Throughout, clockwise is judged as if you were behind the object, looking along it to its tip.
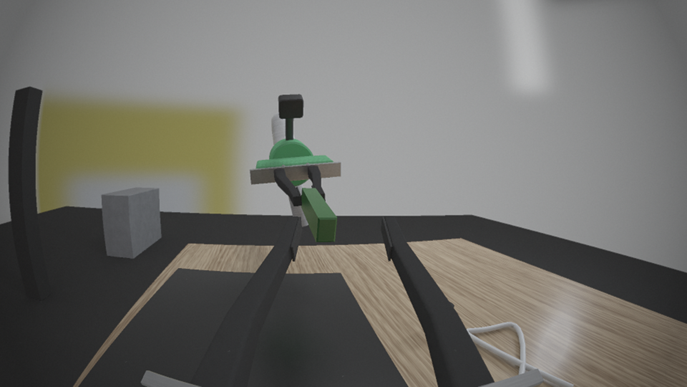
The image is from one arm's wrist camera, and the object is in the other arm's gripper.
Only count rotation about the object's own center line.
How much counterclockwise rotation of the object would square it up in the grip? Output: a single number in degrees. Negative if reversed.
-7.5

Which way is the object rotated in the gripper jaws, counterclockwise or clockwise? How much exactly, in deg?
Counterclockwise, 7.5°
